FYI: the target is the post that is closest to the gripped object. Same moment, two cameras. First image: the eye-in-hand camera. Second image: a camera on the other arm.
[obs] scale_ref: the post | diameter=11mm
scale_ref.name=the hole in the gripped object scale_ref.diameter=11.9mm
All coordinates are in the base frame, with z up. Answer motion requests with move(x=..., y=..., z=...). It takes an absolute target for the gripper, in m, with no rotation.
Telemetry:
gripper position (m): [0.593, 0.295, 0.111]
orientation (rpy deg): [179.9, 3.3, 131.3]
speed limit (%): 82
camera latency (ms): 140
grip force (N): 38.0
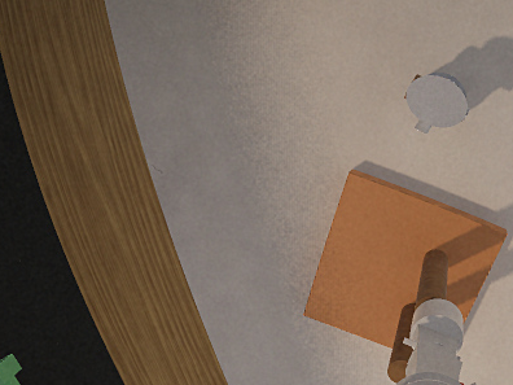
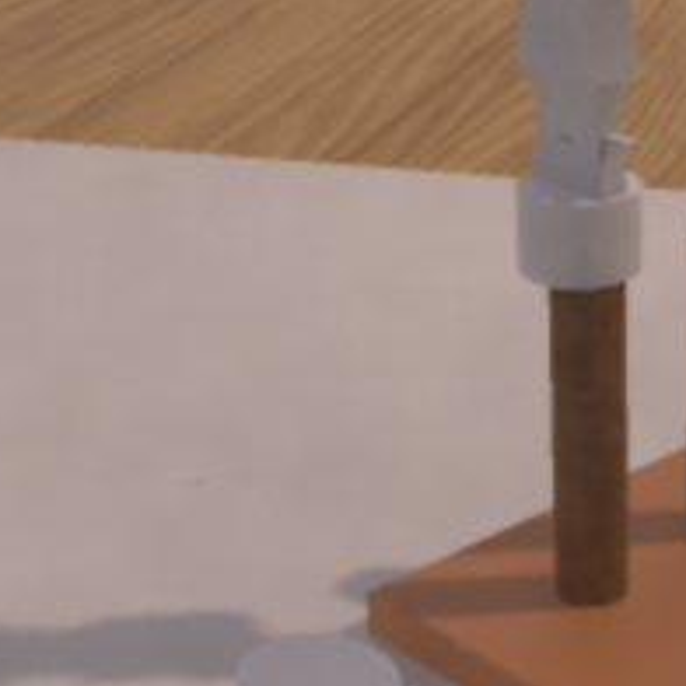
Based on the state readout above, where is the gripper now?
[0.593, 0.295, 0.111]

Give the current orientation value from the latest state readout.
[179.9, 3.3, 131.3]

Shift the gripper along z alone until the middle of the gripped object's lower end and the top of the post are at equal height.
move(x=0.593, y=0.295, z=0.110)
